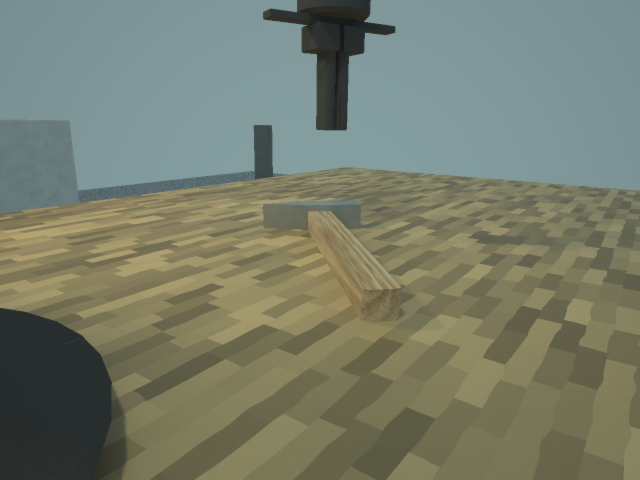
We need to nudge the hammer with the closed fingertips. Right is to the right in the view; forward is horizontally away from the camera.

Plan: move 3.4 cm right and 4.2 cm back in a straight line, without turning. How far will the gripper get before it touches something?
All the way
